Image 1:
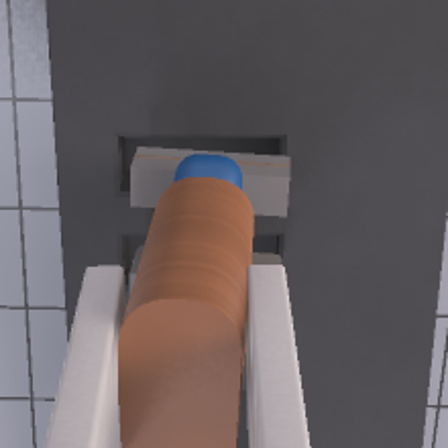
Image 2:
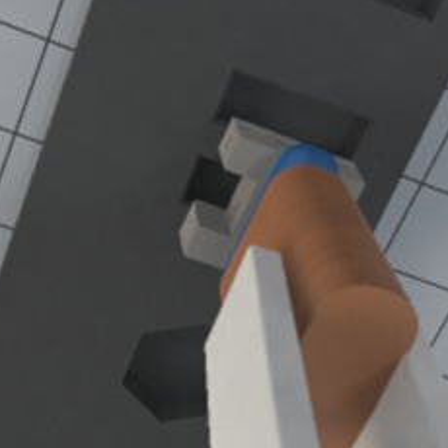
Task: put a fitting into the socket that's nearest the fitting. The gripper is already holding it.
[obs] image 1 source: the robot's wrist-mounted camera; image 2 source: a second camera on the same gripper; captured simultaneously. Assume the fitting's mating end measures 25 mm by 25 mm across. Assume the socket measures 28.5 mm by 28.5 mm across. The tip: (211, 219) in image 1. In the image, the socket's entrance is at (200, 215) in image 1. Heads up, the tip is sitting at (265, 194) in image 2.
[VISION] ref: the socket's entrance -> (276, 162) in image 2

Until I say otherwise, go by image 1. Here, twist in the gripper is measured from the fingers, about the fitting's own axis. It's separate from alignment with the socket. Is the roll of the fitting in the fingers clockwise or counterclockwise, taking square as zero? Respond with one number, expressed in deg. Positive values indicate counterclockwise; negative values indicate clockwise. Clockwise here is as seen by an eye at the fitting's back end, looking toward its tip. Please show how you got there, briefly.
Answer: Across its tip, its midline runs from (141, 214) to (281, 224)
Square in the fingers, that would run from (141, 218) to (281, 220)
So it's rolled about 3° clockwise
Answer: -3
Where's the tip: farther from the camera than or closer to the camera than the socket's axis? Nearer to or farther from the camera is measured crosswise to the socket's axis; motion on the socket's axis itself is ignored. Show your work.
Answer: Image 1: tip at (211, 219), socket at (200, 215)
Image 2: tip at (265, 194), socket at (276, 162)
Let g be the gap along the axis, d the offset away from image 1's camera, and s the offset to the right in image 1
s ≈ 1.9 mm
In image 1 it looks 0.6 mm out along the axis: 0.38 g + 0.93 d - 0.01 s = 0.6
In image 2 it looks 5.4 mm out along the axis: 0.38 g - 0.73 d - 0.57 s = 5.4
Solving: g = 10.3 mm, d = -3.5 mm
Answer: closer
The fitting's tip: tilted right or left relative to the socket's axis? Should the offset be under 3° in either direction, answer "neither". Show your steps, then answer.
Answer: Tip at (211, 219)
50 mm back along its center line: (186, 364)
If it were straight, that would be at (211, 364)
The difference has a component of 25.4 px left
At about 7.56 px/mm, that's 25.4 / 7.56 = 3.4 mm
Its back end leans asin(3.4 / 50) = 4° that way, so its tip points right
Answer: right
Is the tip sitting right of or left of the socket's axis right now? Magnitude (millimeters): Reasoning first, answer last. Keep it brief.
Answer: Tip at (211, 219), socket at (200, 215)
Gap along the axis ≈ 10.3 mm
Pushed straight in, it lands at (211, 197)
Its miss has a component of 10.8 px right
Scale that way ≈ 5.62 px/mm
Offset = 10.8 / 5.62 = 1.9 mm
Answer: right, 1.9 mm
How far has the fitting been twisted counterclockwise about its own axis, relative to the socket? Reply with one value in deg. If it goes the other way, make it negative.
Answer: -2
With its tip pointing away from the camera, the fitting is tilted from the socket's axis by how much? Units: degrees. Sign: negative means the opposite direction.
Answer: 0
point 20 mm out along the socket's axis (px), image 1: (199, 262)
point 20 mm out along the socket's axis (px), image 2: (287, 203)
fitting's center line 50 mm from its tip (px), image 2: (317, 336)
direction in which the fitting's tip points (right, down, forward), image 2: [-0.11, -0.44, 0.89]
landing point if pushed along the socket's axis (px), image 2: (260, 174)
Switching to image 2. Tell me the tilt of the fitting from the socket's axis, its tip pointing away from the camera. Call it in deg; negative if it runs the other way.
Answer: -2
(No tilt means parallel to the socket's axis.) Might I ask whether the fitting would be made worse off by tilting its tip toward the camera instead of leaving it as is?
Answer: Yes
